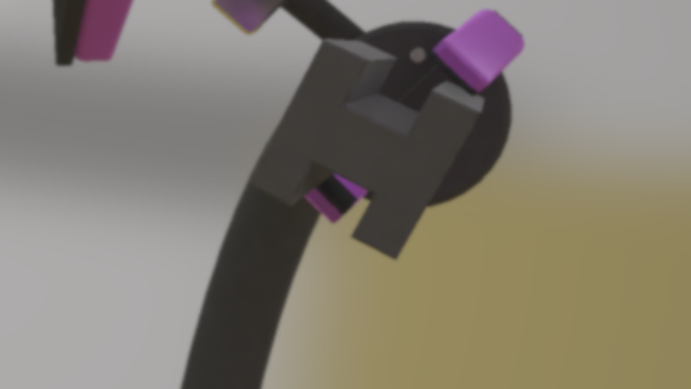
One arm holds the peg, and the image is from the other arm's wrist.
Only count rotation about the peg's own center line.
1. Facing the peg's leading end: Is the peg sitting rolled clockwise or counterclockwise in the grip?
Counterclockwise
